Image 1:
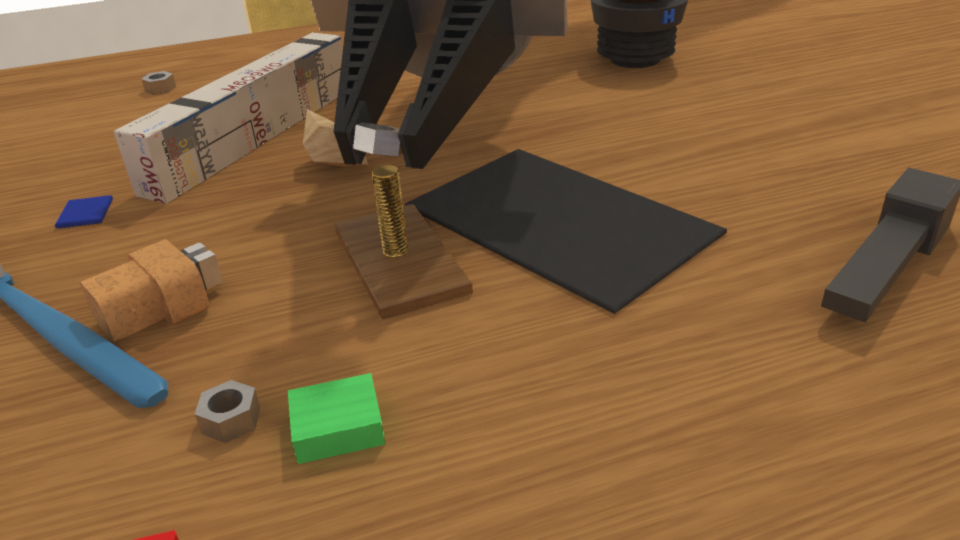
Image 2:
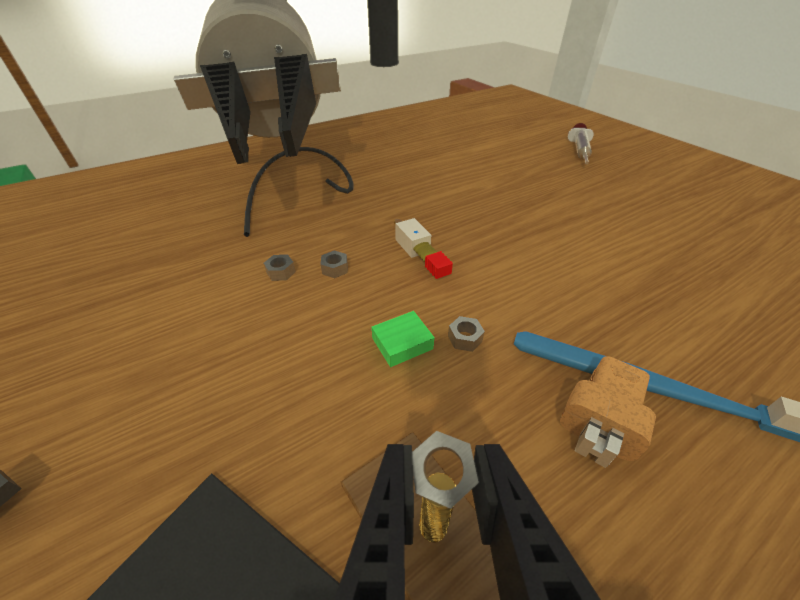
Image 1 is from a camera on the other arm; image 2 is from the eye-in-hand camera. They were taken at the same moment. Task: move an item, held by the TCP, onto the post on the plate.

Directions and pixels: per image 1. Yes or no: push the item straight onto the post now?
No. Tilt the item's rear end 15° left and 16° toward the camera, pivoting on its leading end. Shift the item 1 mm right and 2 mm away from the camera. Then guide it straight on.
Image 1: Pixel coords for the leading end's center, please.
[378, 151]
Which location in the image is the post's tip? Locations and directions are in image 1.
[384, 170]
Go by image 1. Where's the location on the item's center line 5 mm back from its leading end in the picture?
[380, 137]
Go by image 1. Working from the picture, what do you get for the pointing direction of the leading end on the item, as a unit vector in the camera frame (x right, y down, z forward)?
[-0.16, 0.95, 0.28]
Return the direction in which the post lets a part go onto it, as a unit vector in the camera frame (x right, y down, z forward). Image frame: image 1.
[0.05, 0.83, 0.56]
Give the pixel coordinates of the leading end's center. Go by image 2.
[444, 469]
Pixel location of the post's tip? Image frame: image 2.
[440, 489]
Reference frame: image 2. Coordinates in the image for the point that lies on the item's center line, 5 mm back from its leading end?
[443, 468]
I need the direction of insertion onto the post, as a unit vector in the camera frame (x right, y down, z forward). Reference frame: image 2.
[0.00, 0.72, 0.69]
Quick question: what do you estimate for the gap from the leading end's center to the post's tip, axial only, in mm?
9 mm
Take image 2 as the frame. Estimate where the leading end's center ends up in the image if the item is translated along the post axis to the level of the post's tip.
[441, 481]
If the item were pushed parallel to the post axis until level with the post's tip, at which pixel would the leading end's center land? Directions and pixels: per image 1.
[381, 173]
